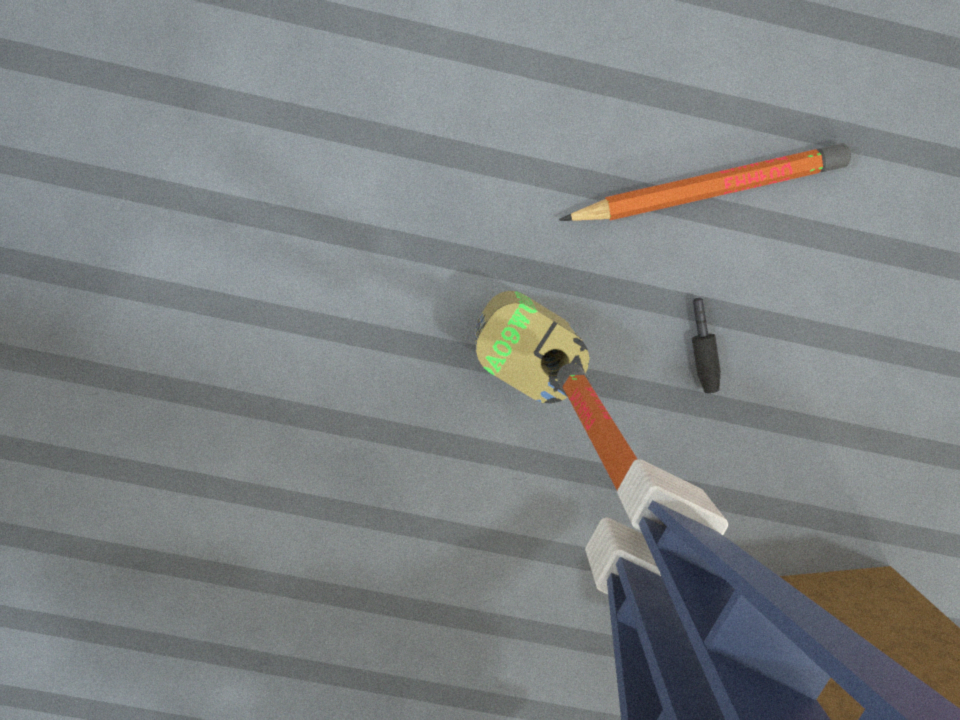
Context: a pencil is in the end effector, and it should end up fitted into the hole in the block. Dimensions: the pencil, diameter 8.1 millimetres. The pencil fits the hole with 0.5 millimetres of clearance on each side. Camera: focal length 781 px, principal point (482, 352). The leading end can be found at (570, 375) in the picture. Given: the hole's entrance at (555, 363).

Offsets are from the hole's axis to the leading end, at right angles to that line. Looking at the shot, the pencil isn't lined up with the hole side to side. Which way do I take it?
Left
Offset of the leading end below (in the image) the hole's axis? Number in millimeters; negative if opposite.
-1.4
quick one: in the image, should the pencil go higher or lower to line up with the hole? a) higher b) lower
b
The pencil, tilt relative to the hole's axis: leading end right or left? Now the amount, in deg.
3.3° left
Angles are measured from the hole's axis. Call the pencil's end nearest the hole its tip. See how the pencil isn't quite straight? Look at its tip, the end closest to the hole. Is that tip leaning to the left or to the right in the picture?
Left
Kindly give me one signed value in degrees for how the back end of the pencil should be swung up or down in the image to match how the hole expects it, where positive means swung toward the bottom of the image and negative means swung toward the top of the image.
-4.8°
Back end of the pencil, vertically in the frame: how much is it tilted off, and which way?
4.8°, down
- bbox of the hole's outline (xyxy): [541, 349, 569, 376]
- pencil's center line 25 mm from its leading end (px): (587, 405)
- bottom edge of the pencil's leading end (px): (569, 385)
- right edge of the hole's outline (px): (569, 363)
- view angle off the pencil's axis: 21.5°
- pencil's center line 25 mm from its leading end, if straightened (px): (582, 398)
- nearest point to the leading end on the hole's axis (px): (563, 380)
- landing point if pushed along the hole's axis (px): (561, 359)
